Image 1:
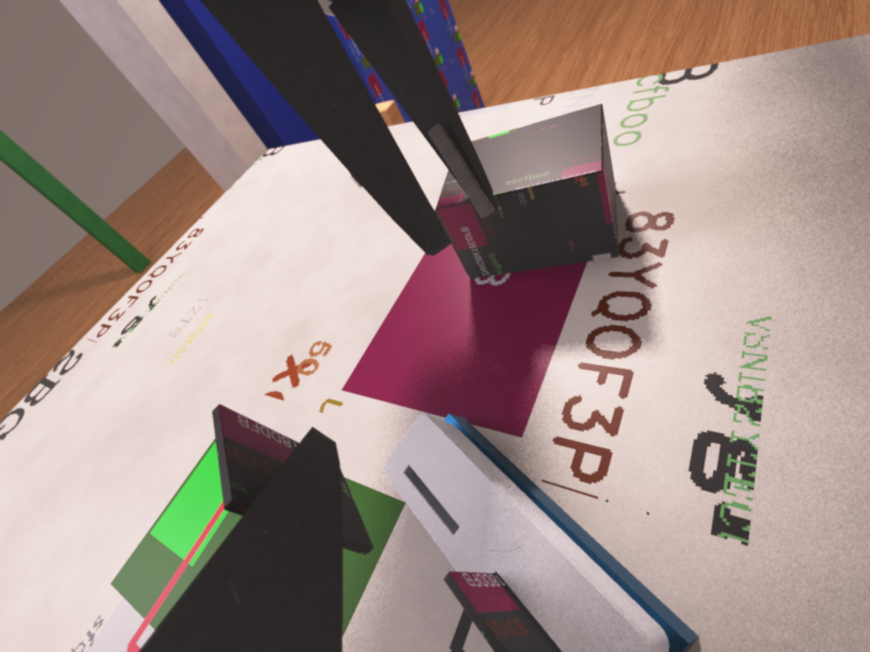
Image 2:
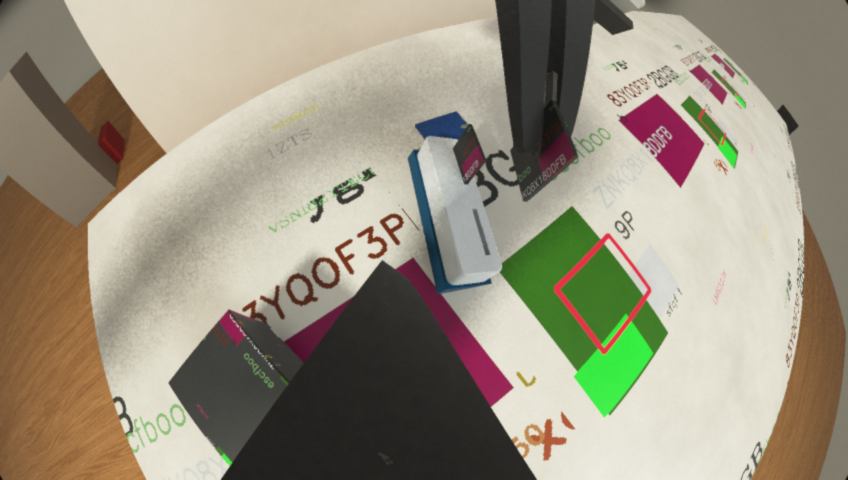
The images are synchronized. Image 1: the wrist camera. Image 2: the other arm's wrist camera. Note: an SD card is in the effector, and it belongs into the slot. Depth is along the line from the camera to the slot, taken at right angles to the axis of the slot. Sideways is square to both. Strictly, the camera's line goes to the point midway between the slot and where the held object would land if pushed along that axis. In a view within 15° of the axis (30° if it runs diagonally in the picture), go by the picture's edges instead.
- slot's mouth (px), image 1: (429, 497)
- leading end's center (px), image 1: (351, 504)
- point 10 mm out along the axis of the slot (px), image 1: (406, 492)
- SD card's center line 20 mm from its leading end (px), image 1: (277, 473)
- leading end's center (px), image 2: (518, 175)
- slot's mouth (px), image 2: (480, 230)
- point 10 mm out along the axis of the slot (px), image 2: (491, 220)
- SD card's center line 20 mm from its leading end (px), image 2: (545, 146)
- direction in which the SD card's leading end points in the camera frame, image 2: [-0.25, 0.34, 0.91]
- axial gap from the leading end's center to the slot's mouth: 33.7 mm
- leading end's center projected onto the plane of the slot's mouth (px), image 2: (478, 216)
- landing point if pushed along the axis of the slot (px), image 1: (443, 521)
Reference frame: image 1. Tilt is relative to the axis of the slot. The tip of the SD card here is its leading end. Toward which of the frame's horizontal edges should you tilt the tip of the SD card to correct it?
Toward the top edge
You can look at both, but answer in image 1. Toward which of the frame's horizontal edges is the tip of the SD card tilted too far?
Toward the bottom edge
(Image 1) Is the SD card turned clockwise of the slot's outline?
Yes.
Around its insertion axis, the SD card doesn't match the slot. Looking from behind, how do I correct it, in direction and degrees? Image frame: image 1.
Counter-clockwise by 5°
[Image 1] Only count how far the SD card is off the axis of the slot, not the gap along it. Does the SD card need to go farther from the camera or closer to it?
Farther from the camera, by 6.0 mm.
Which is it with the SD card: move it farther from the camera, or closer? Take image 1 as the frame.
Move it farther from the camera, 6.0 mm.
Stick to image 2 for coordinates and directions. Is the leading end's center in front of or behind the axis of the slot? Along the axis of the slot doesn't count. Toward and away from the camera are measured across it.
behind
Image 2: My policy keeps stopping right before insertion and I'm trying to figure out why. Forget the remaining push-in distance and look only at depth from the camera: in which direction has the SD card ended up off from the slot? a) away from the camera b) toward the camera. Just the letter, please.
a
